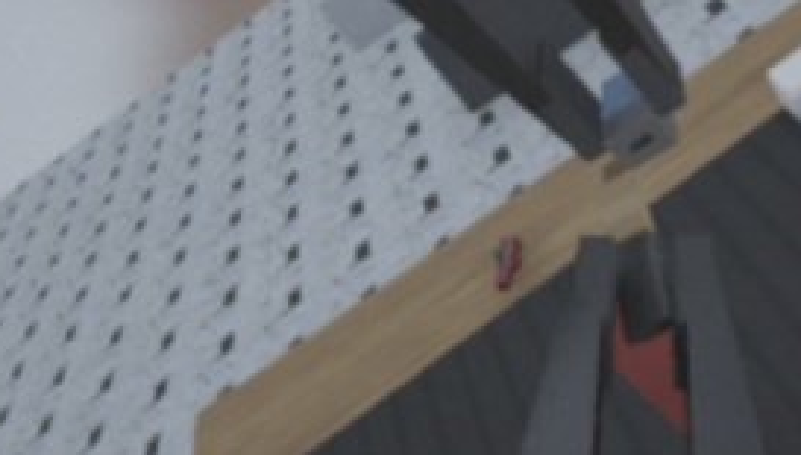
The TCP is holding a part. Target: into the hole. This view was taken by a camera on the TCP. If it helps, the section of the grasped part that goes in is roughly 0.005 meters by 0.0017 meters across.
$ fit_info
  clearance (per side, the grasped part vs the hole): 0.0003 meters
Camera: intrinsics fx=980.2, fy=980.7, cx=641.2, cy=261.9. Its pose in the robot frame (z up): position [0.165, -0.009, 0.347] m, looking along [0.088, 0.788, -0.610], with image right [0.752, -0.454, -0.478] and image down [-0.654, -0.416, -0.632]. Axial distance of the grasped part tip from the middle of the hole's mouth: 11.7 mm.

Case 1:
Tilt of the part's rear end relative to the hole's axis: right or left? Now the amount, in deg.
right, 6°
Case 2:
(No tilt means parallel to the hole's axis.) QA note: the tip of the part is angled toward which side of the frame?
Left
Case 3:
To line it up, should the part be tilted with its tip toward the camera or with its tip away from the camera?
Tilt it 4° with its tip away from the camera.
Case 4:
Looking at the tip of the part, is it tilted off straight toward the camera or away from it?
Toward
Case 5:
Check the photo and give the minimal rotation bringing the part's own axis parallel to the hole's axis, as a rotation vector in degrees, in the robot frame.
[-5, 3, -4]
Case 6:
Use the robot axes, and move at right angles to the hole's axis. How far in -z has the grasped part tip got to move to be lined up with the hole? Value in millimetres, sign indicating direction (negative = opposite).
6.1
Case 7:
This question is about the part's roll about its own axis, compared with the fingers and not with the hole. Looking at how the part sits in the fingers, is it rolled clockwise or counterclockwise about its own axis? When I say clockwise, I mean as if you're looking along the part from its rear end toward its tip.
counterclockwise
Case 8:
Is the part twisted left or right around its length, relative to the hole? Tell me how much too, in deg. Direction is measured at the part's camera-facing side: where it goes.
Unclear from this view: somewhere between 12° left and 23° right. A closer look or another angle would help.
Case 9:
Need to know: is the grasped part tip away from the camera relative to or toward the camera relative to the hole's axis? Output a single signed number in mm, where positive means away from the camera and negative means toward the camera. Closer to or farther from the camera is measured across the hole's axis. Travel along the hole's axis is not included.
-4.1
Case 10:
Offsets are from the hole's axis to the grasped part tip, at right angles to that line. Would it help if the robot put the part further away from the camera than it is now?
Yes
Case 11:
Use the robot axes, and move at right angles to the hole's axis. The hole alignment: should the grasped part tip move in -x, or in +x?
+x
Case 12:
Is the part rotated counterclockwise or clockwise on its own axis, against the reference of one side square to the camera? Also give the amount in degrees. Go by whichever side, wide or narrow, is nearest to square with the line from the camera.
Unclear from this view: somewhere between 8° clockwise and 27° counterclockwise. A closer look or another angle would help.
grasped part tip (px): (614, 163)
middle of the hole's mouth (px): (640, 144)
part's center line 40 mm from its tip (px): (647, 317)
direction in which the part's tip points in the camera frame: [-0.16, -0.70, 0.70]
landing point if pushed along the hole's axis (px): (613, 129)
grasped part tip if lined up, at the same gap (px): (643, 178)
